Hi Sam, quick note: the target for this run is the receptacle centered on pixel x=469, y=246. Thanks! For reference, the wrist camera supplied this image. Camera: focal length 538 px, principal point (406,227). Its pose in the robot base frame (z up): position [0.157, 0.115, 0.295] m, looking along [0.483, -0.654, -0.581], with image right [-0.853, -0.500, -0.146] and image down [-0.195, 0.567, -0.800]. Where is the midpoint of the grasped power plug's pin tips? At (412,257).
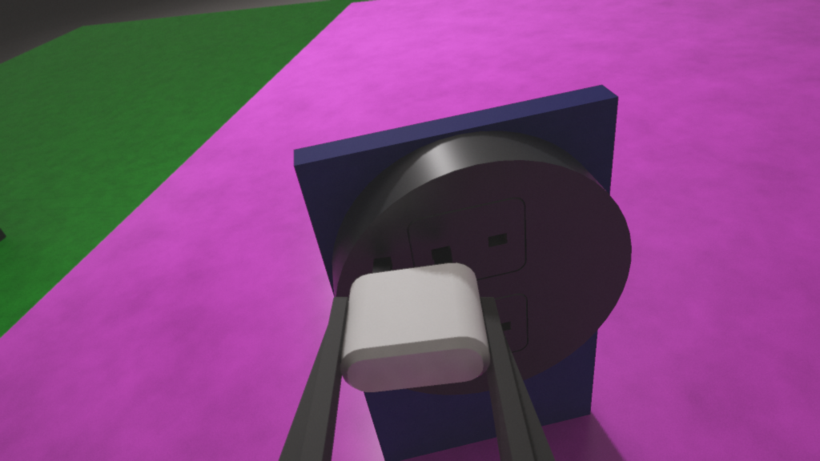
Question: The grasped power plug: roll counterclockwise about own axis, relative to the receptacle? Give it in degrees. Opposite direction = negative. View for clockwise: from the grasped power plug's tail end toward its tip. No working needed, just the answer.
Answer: 1

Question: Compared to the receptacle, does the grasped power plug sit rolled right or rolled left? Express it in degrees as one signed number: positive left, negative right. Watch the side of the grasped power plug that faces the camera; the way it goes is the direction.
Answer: 1

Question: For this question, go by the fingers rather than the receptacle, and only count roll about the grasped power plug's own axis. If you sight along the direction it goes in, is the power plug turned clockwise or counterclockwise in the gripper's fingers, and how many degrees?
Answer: Counterclockwise, 10 degrees
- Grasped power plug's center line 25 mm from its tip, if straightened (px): (426,303)

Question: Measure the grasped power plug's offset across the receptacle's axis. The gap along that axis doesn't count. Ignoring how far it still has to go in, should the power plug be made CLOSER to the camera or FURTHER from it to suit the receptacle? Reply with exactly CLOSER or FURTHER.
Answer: FURTHER

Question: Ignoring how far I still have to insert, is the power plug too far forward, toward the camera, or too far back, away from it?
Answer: It's too far forward.
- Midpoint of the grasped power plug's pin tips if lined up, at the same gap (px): (472,252)

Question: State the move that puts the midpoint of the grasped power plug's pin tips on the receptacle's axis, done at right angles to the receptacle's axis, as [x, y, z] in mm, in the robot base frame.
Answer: [-16.9, -14.3, -4.2]
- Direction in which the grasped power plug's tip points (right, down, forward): [0.00, -0.53, 0.85]

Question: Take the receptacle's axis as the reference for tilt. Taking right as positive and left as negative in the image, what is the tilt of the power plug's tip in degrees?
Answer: 8°
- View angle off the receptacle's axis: 40 deg
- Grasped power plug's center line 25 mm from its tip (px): (413,301)

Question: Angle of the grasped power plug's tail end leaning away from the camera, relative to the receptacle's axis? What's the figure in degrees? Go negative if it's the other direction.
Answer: -5

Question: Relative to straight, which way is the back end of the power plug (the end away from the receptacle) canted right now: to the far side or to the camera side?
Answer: Camera side

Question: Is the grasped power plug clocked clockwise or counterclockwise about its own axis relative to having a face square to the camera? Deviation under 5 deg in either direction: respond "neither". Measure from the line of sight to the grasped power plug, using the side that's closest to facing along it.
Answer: Counterclockwise

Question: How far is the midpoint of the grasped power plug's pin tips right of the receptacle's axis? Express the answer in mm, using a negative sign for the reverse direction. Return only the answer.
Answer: -21.1

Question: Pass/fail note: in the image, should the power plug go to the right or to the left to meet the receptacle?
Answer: To the right
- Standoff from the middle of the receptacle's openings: 4.0 mm

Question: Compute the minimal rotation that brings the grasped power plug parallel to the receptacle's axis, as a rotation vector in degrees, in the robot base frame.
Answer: [-3, -2, 9]
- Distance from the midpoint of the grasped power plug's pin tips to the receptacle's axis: 22.5 mm
